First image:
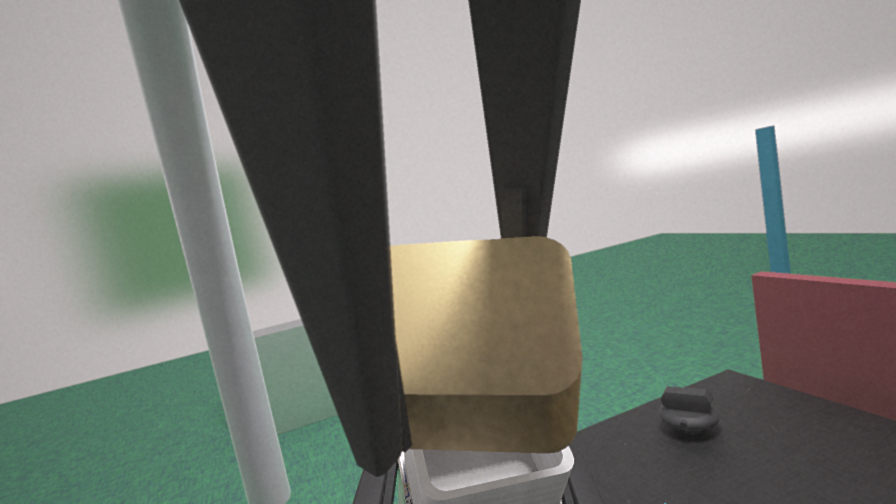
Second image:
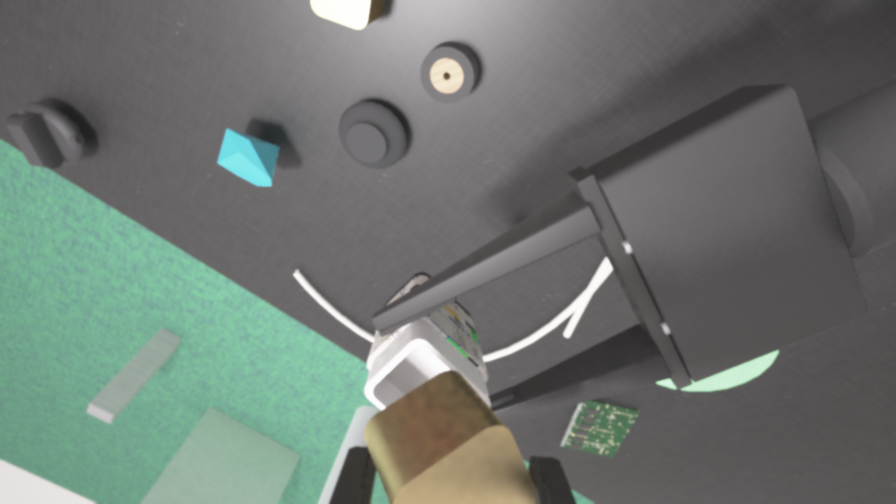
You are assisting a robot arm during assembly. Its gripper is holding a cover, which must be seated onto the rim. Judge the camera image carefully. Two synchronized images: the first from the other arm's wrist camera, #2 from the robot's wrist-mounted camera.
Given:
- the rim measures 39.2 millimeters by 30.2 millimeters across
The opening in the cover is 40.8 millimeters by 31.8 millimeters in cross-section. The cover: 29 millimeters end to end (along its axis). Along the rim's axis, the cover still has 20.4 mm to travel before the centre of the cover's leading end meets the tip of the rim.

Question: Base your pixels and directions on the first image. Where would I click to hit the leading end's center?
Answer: (478, 376)
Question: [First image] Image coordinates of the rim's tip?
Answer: (485, 431)
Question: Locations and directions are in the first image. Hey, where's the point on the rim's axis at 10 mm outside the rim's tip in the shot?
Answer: (489, 406)
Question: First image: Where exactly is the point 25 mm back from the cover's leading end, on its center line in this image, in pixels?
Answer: (461, 318)
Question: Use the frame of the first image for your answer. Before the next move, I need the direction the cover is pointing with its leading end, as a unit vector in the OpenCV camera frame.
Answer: [0.18, 0.65, 0.73]
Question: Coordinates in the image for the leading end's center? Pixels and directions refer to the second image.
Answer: (434, 441)
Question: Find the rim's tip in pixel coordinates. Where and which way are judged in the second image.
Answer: (428, 398)
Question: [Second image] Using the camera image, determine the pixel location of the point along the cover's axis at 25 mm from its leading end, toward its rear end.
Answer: (469, 499)
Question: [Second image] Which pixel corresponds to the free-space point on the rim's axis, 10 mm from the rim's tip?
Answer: (428, 413)
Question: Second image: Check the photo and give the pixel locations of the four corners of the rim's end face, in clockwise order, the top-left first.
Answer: (359, 391), (418, 334), (495, 404), (437, 457)
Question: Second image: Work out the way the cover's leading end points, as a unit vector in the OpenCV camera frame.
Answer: [-0.40, -0.26, 0.88]
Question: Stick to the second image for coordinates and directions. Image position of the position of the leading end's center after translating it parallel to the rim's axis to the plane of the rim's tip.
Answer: (433, 406)
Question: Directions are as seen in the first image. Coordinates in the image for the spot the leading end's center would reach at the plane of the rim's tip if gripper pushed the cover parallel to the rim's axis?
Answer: (471, 430)
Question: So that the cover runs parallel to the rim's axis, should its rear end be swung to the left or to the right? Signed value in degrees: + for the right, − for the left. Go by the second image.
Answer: -21
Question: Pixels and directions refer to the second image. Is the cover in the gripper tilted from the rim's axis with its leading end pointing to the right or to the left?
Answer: left
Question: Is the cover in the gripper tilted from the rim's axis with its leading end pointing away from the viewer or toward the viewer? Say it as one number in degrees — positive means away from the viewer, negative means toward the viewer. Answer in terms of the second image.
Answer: -4
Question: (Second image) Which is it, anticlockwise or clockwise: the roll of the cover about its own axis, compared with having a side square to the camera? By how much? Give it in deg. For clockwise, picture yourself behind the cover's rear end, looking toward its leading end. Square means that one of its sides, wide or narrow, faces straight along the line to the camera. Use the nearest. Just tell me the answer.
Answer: clockwise, 1°
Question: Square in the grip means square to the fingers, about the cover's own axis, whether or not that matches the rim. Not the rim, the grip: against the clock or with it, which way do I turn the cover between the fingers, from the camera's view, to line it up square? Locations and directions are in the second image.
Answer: with
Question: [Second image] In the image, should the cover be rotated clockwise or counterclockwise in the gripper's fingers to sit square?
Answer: clockwise
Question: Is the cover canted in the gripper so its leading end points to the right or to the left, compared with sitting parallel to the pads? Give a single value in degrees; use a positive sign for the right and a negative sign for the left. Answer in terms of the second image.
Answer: -23
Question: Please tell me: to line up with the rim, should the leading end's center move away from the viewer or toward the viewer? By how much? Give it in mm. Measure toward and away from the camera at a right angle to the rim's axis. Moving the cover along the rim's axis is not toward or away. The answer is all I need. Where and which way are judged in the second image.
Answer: toward, 3 mm
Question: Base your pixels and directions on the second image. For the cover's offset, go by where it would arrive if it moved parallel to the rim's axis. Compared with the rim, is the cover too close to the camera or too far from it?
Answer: Too far
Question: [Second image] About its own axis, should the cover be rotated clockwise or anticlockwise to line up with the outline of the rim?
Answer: anticlockwise
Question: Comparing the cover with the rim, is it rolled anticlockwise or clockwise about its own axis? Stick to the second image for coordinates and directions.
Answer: clockwise
